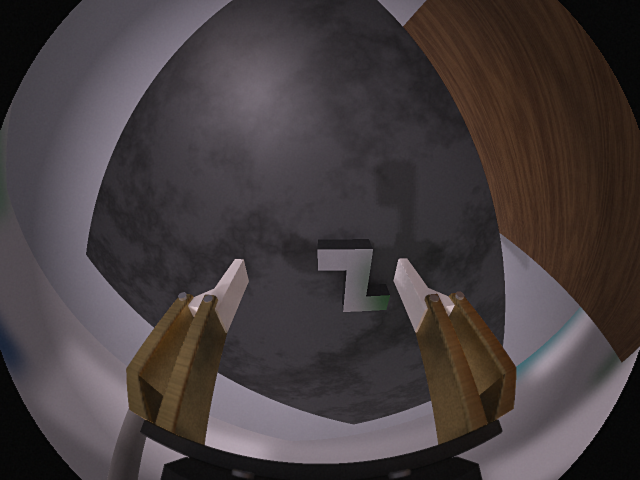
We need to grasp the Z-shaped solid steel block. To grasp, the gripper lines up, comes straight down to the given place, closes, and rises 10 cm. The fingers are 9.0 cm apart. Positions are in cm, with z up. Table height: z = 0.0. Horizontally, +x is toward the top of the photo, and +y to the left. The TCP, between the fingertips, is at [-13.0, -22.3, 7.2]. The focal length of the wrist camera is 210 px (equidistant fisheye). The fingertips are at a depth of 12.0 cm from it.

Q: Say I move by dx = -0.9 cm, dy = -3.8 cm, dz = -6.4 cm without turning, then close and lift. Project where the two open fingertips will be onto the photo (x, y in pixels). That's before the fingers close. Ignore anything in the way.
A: [312, 236] and [410, 236]

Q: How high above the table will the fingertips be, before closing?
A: 0.7 cm

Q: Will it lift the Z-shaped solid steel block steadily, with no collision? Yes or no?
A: No

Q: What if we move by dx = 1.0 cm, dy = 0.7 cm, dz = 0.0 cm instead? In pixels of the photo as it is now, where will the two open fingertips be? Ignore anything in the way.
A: [233, 257] and [388, 257]

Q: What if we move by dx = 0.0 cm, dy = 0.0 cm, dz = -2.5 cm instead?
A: [256, 250] and [385, 249]

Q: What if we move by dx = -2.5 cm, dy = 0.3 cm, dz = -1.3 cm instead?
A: [254, 288] and [380, 288]

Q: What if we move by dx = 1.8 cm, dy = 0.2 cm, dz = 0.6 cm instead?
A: [234, 250] and [401, 249]
